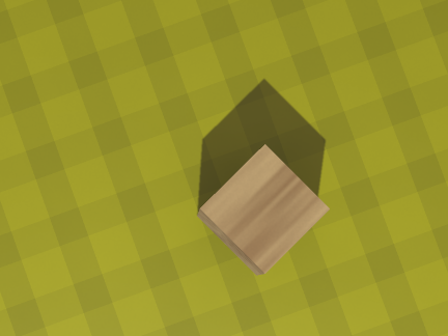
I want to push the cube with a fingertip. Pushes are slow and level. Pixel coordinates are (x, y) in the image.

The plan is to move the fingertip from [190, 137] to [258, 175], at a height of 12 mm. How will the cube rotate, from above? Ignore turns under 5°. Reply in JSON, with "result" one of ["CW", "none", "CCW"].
{"result": "CW"}
